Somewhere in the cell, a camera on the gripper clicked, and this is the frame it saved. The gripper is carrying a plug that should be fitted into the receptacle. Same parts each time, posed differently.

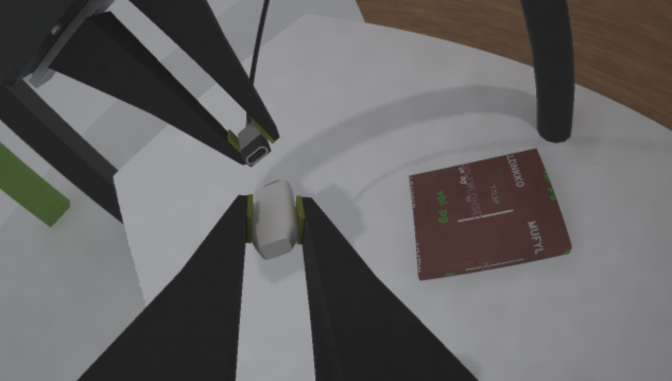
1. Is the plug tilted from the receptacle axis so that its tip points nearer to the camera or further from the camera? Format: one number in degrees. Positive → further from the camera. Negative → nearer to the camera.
11
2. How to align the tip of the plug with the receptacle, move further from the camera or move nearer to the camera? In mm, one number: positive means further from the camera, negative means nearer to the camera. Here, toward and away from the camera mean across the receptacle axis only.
-8
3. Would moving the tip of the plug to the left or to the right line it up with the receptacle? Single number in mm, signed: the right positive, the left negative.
-3
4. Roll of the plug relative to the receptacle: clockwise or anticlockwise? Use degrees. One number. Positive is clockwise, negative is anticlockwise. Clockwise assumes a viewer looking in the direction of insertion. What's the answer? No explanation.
16
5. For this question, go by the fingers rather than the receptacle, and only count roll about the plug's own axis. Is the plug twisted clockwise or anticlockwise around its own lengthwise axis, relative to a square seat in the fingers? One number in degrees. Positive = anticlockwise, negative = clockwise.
26
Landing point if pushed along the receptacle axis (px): (268, 169)
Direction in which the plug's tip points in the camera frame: [0.02, -0.46, 0.89]

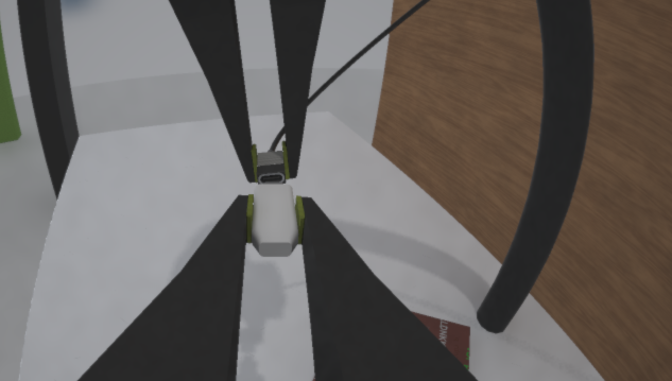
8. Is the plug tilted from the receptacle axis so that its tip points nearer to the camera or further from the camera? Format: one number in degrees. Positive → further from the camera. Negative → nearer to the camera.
0
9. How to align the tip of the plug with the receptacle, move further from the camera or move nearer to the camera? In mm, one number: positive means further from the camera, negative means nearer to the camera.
-1
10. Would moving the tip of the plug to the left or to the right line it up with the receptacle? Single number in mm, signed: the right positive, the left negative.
-1
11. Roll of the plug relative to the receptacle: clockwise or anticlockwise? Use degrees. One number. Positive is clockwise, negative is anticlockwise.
7
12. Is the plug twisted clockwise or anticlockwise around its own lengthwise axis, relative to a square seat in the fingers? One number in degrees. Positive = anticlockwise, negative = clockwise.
2
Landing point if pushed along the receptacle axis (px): (273, 182)
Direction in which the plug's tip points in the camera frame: [0.02, -0.46, 0.89]

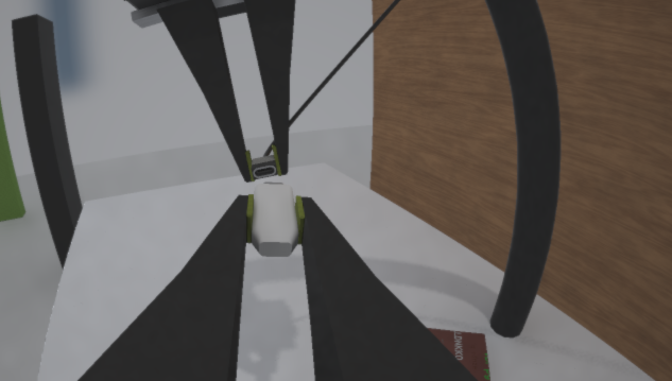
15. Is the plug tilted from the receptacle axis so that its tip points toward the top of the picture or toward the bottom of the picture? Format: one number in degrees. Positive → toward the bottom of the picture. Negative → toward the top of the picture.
-11
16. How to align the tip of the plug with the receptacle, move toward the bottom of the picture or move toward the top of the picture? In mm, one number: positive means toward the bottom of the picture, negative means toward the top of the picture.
-1
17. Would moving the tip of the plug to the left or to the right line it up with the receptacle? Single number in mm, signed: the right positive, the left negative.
-3
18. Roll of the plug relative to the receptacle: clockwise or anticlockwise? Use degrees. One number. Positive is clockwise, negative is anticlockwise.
14
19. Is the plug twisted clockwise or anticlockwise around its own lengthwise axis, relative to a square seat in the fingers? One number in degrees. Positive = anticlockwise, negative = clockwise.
0
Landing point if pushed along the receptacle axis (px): (271, 173)
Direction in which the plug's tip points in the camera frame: [0.02, -0.46, 0.89]

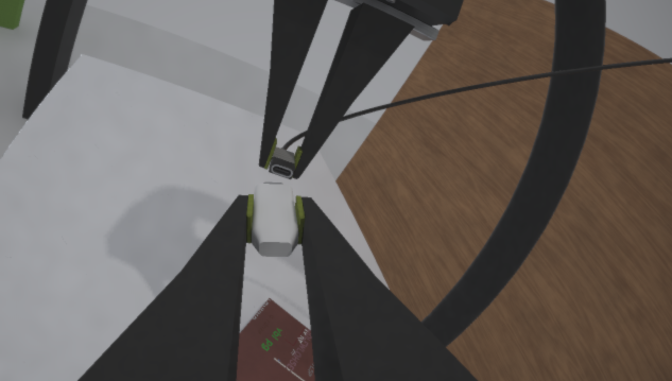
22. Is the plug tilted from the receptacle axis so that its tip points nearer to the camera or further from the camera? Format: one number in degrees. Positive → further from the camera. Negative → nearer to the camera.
-1
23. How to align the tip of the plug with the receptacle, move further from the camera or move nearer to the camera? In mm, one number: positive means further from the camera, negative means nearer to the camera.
5
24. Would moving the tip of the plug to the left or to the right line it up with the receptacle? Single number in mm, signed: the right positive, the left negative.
3
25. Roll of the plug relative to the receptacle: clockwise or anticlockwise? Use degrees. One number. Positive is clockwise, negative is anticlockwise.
-17
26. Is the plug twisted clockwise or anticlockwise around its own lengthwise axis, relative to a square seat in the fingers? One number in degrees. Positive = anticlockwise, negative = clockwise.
0
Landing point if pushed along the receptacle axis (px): (275, 160)
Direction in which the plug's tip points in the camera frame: [0.02, -0.46, 0.89]

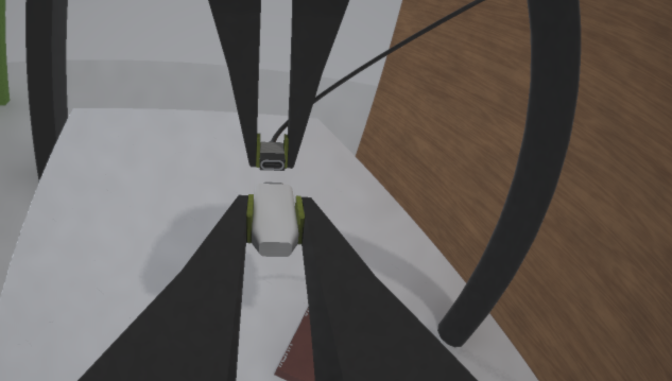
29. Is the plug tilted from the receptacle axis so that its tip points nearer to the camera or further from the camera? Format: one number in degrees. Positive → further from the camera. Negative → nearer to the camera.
0
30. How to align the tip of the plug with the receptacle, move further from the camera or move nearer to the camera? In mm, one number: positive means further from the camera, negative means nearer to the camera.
0
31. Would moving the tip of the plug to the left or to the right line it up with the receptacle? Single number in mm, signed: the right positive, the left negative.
0
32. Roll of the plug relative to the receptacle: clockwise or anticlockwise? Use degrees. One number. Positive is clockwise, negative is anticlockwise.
0
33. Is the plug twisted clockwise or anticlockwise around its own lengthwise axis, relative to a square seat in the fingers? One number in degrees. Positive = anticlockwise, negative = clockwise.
0
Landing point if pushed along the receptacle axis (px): (272, 165)
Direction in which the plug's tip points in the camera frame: [0.02, -0.46, 0.89]

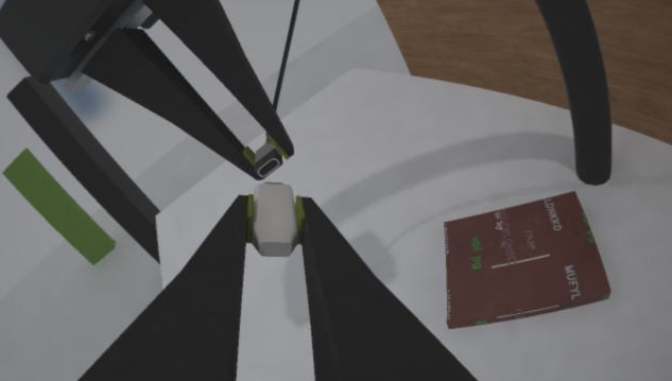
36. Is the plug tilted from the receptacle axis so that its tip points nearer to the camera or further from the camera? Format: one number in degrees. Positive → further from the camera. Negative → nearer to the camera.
0
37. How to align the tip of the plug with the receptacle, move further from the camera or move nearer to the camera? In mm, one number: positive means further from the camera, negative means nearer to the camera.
-4
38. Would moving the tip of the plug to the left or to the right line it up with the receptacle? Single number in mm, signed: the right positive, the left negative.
-2
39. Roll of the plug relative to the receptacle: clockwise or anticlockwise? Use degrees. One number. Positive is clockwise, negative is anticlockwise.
43
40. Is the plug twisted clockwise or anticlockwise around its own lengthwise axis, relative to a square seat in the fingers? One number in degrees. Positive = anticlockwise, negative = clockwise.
0
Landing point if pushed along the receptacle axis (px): (272, 175)
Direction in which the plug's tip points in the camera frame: [0.02, -0.46, 0.89]

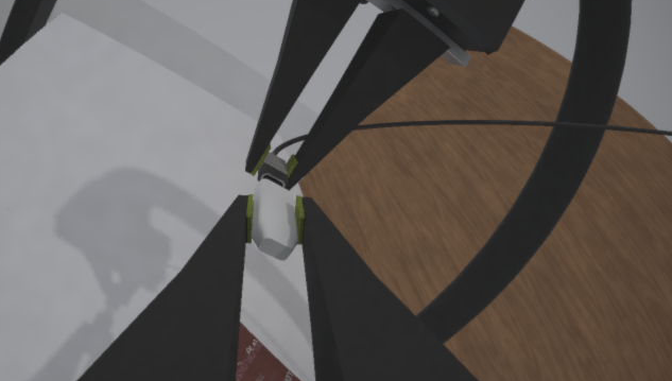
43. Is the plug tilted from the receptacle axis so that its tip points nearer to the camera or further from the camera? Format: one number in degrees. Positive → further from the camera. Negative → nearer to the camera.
0
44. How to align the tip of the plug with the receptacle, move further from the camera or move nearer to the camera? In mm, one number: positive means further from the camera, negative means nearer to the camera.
0
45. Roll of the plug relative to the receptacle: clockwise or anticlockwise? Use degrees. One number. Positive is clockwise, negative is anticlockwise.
0
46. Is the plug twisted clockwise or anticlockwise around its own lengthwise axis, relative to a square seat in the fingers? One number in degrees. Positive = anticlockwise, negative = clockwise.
-28
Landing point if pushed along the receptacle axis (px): (272, 182)
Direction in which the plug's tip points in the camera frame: [0.02, -0.46, 0.89]

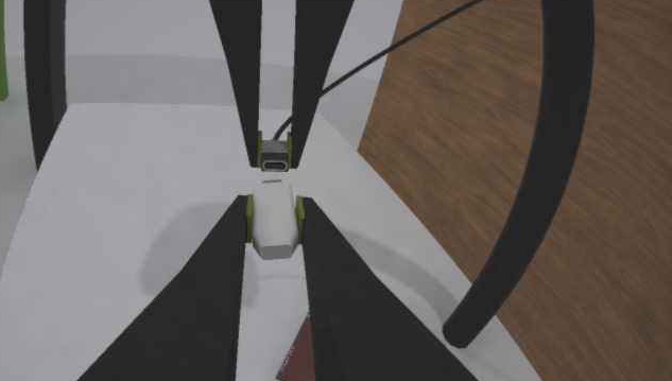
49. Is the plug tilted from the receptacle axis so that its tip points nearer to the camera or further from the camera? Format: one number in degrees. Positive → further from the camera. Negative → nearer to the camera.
-2
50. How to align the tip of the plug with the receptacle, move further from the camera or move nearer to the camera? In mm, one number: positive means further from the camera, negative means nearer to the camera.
-3
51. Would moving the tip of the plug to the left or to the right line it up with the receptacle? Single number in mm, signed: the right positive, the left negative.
1
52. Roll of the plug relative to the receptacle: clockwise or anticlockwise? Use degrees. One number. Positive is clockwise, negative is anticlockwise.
-7
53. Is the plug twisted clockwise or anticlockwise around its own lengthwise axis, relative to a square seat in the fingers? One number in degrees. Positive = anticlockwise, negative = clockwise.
7
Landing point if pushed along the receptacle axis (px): (271, 172)
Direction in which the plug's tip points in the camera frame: [0.00, -0.50, 0.86]
